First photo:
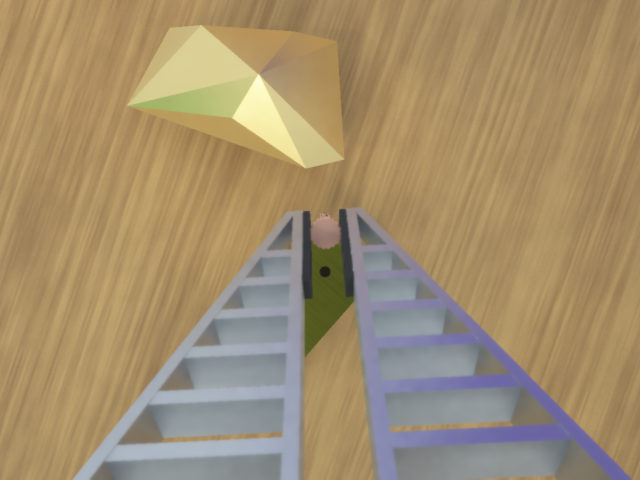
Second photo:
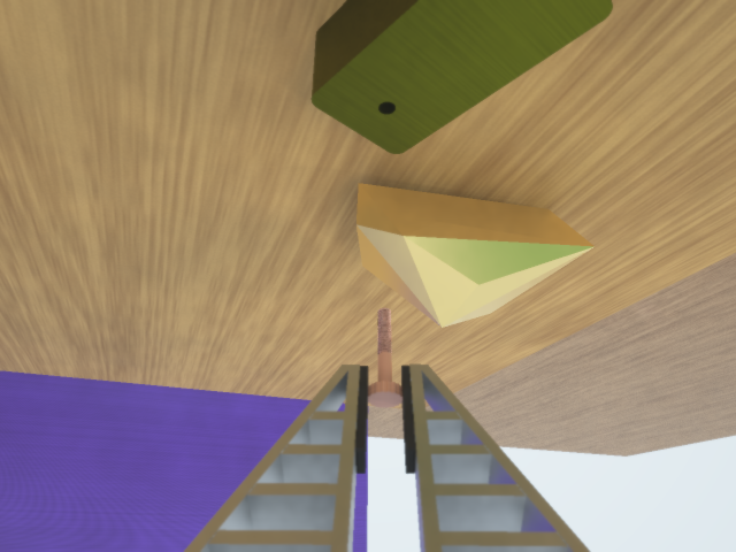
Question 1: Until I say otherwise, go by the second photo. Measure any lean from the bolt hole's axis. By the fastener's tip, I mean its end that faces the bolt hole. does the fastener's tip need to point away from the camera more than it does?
no
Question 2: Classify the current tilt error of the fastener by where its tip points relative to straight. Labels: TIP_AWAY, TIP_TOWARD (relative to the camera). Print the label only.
TIP_AWAY
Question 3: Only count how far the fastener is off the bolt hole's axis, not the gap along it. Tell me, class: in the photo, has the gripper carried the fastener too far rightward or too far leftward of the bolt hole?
It has carried it too far leftward.
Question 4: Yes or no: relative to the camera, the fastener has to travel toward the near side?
Yes
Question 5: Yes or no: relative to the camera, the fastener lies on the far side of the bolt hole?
Yes
